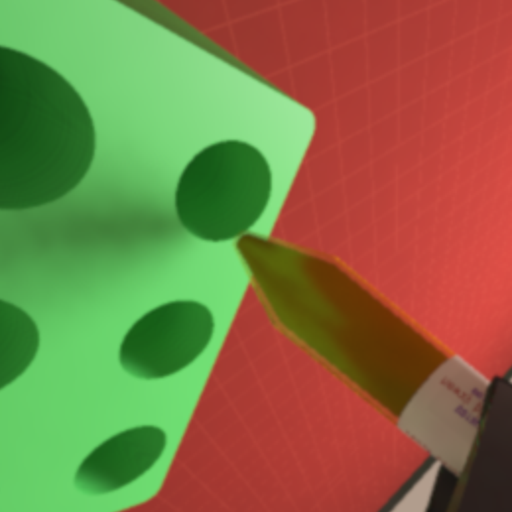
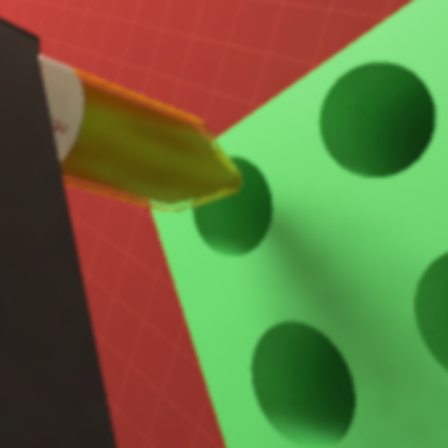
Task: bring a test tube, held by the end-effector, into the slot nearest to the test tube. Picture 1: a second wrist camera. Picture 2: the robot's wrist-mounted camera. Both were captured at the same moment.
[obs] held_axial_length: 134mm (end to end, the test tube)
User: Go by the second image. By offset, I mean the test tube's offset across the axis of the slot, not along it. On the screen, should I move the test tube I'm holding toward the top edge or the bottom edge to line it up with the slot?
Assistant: bottom

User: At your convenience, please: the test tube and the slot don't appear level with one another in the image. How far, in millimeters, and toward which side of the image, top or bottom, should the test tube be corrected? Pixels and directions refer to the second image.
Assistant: Toward the bottom, 6.6 mm

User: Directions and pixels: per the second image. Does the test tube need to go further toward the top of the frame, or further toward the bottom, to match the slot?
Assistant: Further toward the bottom

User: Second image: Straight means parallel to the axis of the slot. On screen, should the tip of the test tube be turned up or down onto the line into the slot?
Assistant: up

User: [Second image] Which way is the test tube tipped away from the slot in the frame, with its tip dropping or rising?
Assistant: dropping

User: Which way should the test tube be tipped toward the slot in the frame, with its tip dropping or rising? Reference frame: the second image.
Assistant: rising

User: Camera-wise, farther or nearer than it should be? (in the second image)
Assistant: Nearer

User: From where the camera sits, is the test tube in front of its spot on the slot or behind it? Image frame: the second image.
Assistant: in front
